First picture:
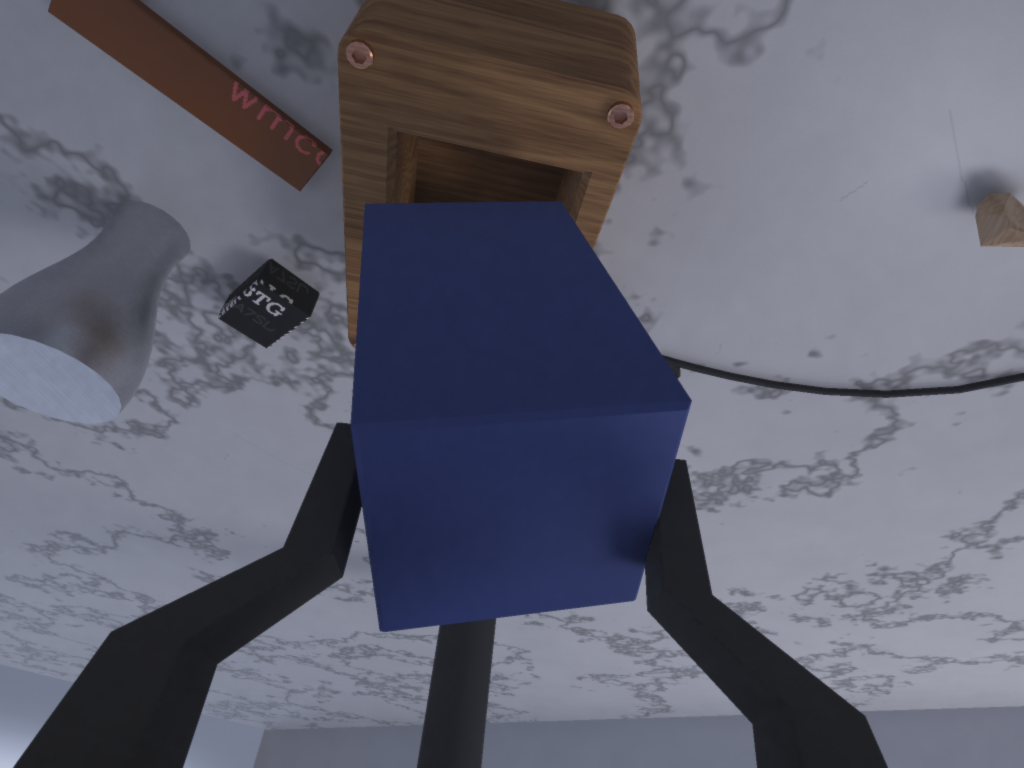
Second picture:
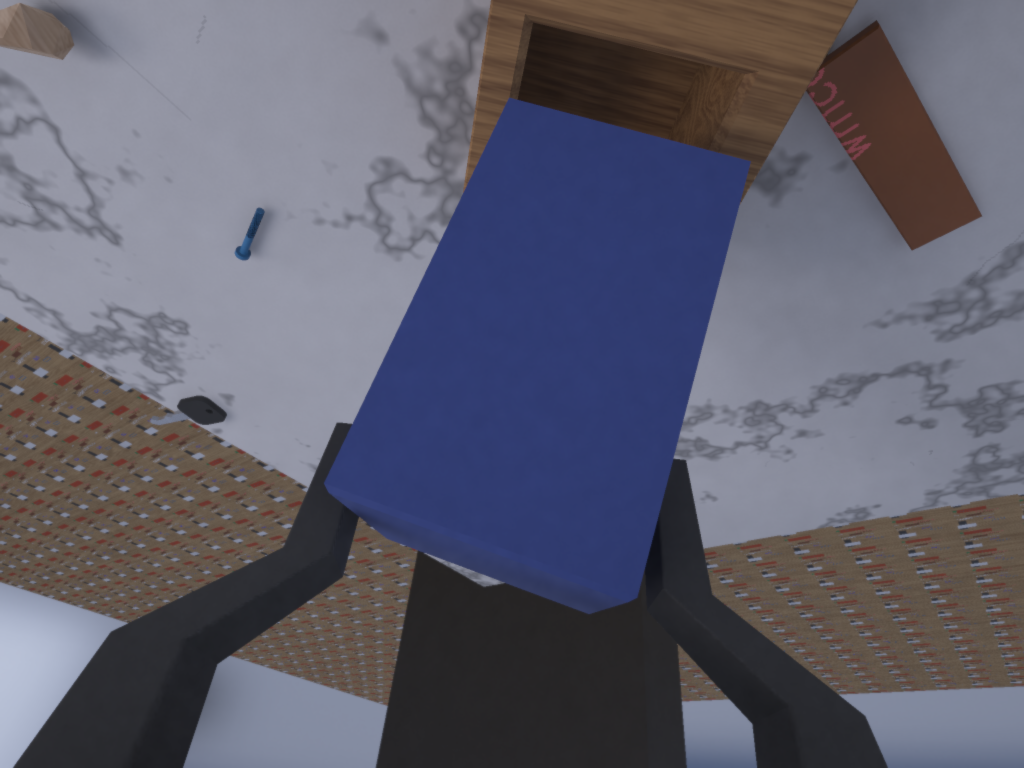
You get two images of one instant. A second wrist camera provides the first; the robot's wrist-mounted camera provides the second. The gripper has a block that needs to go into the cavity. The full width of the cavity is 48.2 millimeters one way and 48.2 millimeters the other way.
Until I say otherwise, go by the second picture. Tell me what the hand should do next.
Swing the block's back end 16.5° right and 13.2° closer to the camera, pivoting on its tip. Turn it 7.3° clockwise, as seen from its back end. Shift the block 0.6 mm farther from the camera. Then slide it straight in.
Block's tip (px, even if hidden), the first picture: [464, 288]
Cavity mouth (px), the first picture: [477, 231]
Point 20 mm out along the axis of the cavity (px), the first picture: [467, 279]
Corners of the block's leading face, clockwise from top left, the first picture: [369, 205], [556, 203], [542, 355], [383, 364]
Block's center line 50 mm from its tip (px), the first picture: [492, 407]
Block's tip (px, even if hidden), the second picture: [609, 206]
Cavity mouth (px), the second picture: [607, 152]
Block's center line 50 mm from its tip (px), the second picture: [537, 404]
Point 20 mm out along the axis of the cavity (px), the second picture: [607, 200]
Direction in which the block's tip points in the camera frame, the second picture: [0.33, -0.87, 0.36]
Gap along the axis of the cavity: 23.0 mm
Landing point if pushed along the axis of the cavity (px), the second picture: [608, 150]
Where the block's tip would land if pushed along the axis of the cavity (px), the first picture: [475, 233]

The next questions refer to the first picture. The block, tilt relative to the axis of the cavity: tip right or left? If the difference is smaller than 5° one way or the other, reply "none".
Left

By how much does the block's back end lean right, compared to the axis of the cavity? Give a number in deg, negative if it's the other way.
+11.2
